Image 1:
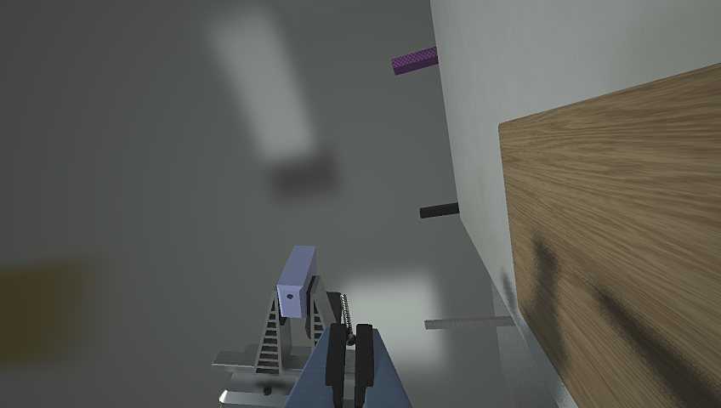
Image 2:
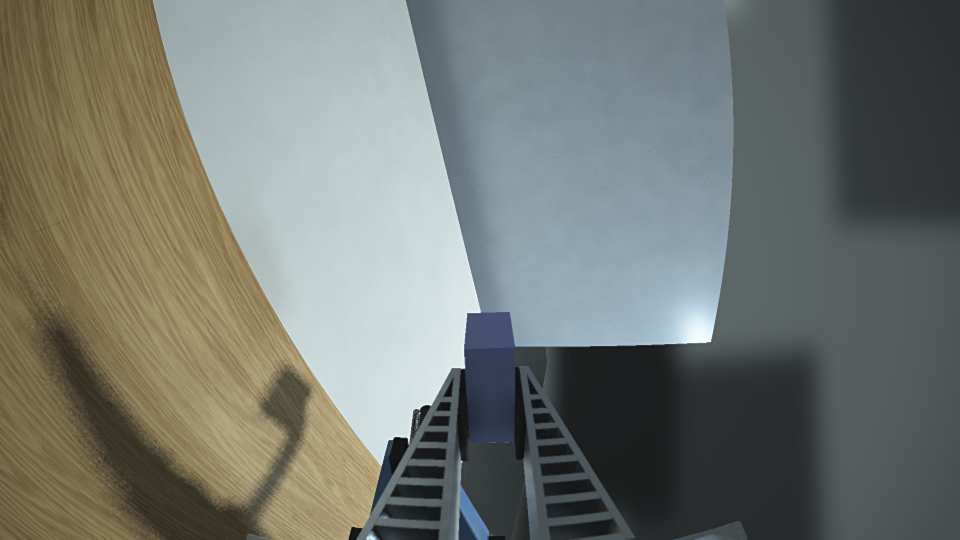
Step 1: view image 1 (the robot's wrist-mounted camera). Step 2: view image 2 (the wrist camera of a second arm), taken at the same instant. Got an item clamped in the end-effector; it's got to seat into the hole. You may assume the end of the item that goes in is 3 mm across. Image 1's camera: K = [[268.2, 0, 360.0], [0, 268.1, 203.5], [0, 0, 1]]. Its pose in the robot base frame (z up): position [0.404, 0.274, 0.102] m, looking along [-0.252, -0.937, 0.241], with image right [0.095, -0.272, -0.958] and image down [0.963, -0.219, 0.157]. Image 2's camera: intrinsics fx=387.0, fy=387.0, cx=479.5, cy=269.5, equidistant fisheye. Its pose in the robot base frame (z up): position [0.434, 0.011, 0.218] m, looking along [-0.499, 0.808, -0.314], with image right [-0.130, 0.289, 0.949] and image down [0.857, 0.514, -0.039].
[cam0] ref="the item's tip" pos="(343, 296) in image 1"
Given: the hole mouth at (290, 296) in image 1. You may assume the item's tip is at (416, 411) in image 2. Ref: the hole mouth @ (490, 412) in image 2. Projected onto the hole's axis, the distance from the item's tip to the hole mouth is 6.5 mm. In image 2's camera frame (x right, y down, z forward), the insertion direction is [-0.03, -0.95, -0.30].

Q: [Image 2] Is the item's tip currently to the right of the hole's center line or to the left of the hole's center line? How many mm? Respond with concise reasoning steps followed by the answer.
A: Tip at (416, 411), hole at (490, 412)
Gap along the axis ≈ 6.5 mm
Pushed straight in, it lands at (414, 397)
Its miss has a component of 74.3 px to the left
Scale that way ≈ 2.75 px/mm
Offset = 74.3 / 2.75 = 27.0 mm
=> 27.0 mm left
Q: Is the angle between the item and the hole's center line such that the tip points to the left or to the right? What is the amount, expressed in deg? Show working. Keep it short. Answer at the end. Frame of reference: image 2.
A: Tip at (416, 411)
10 mm back along its center line: (414, 428)
If it were straight, that would be at (419, 430)
The difference has a component of 5.3 px to the left
At about 2.48 px/mm, that's 5.3 / 2.48 = 2.1 mm
Its rear end leans asin(2.1 / 10) = 12° that way, so its tip points to the right
=> 12° right
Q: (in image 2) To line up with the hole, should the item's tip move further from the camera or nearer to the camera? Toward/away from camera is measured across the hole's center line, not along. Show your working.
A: Tip at (416, 411), hole at (490, 412)
Gap along the axis ≈ 6.5 mm
Pushed straight in, it lands at (414, 397)
Its miss has a component of 21.3 px further from the camera
Scale that way ≈ 1.65 px/mm
Offset = 21.3 / 1.65 = 12.9 mm
=> nearer
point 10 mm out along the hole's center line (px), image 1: (284, 312)
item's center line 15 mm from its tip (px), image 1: (347, 320)
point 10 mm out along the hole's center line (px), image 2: (491, 433)
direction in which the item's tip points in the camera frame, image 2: [0.19, -0.92, -0.35]
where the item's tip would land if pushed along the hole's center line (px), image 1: (344, 286)
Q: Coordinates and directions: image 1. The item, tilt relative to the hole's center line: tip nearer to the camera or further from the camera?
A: further
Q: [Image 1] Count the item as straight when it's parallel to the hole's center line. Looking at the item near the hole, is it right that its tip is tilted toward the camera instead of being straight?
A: No
